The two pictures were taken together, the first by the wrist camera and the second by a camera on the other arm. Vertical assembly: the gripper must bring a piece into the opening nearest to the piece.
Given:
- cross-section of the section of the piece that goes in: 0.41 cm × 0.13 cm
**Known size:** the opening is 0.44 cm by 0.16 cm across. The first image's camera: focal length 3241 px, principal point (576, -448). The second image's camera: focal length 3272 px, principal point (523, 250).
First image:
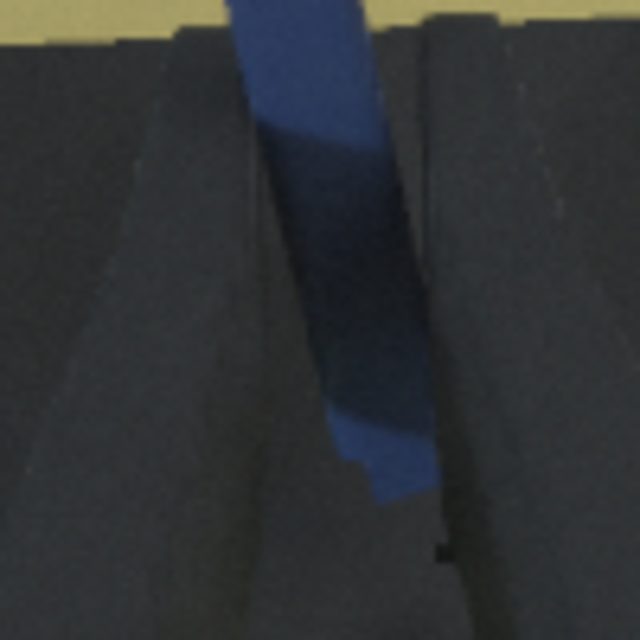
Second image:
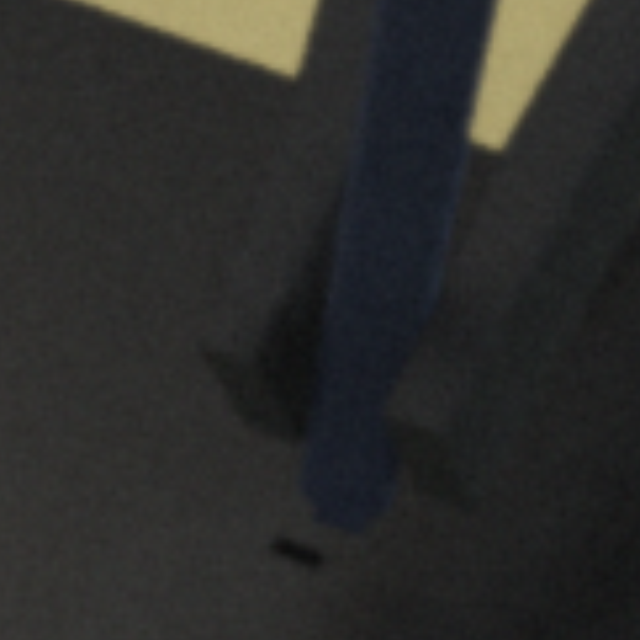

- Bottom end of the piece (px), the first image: (406, 487)
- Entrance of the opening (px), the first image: (469, 551)
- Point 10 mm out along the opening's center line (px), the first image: (469, 448)
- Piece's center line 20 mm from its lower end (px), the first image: (355, 267)
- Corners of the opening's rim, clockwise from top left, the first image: (433, 543), (504, 539), (505, 560), (435, 564)
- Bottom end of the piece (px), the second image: (340, 522)
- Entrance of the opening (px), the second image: (297, 552)
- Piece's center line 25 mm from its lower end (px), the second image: (369, 362)
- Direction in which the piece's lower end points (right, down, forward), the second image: [-0.13, 0.53, 0.84]
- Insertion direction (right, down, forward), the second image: [-0.01, 0.58, 0.82]
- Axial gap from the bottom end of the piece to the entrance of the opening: 0.007 m
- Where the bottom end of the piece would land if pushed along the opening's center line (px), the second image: (342, 567)
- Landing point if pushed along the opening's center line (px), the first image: (407, 559)
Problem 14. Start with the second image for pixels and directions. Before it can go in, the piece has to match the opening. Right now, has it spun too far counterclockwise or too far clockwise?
counterclockwise
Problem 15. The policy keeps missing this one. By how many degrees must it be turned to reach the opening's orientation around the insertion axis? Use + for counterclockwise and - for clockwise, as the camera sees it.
-10°
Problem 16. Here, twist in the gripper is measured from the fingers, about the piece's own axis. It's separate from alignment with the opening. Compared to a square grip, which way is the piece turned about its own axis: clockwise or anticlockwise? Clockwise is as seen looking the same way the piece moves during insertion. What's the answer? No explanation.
Anticlockwise
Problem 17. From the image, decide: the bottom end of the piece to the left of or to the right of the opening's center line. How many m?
Right, 0.004 m
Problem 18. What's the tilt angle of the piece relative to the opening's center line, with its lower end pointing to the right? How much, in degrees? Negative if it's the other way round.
-7
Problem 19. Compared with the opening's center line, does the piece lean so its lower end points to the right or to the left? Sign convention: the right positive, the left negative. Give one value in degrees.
-7
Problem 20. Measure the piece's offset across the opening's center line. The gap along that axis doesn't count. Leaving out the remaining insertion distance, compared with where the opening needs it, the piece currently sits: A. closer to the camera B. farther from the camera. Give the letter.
A
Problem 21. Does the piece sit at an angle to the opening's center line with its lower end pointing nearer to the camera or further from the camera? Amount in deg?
Further, 4°
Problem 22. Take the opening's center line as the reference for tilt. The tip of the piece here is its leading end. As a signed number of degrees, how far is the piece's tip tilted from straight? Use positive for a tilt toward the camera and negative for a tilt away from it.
-4°
